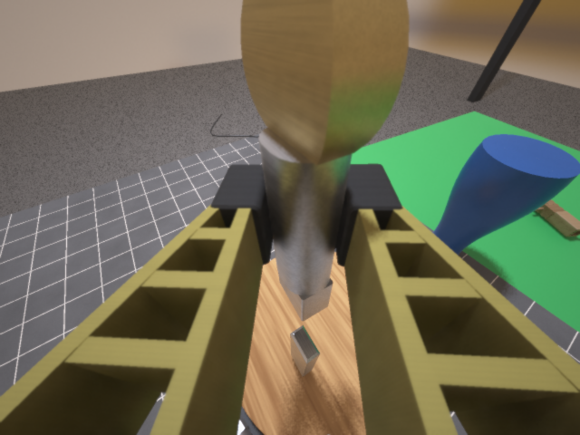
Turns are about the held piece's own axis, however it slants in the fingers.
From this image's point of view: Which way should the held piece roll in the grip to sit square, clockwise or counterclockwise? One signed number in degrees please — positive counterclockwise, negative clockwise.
-32
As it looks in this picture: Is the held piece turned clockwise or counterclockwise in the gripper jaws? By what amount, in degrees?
Counterclockwise, 32°
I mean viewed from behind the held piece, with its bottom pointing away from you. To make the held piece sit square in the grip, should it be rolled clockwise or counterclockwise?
Clockwise
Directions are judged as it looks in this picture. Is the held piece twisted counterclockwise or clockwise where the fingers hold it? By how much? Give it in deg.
Counterclockwise, 32°
